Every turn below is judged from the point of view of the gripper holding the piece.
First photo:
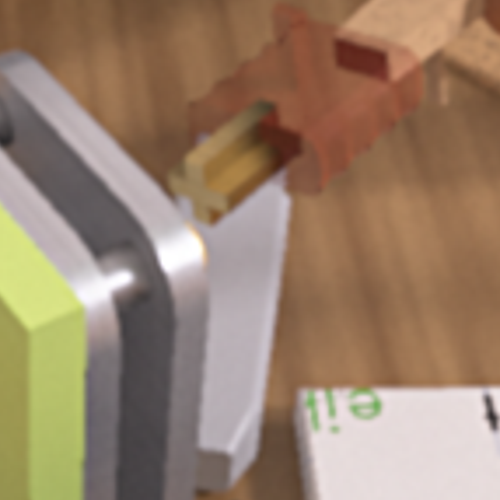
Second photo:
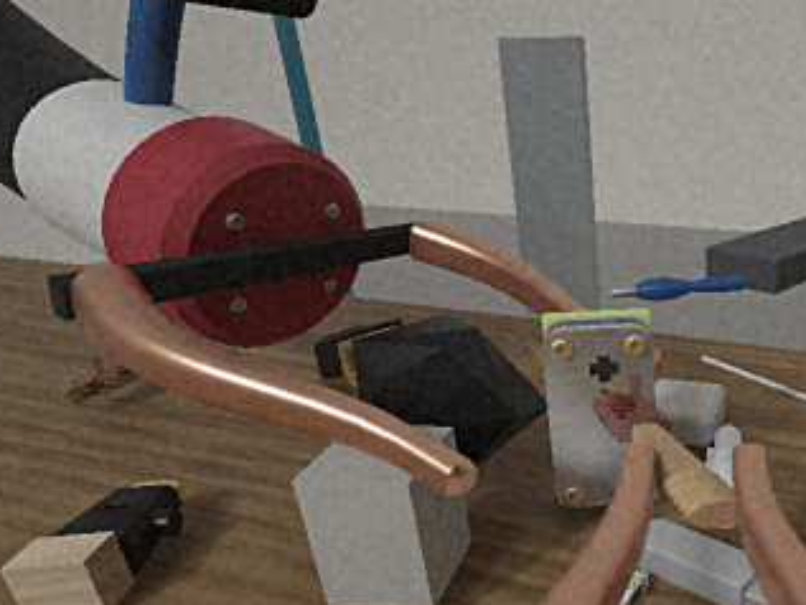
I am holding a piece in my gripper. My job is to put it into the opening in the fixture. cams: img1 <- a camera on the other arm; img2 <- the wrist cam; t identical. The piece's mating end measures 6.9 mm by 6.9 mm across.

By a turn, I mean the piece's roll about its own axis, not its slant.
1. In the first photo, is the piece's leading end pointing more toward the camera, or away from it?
Toward
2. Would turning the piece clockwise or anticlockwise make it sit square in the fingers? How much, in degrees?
Anticlockwise, 12°
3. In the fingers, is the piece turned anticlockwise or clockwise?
Clockwise
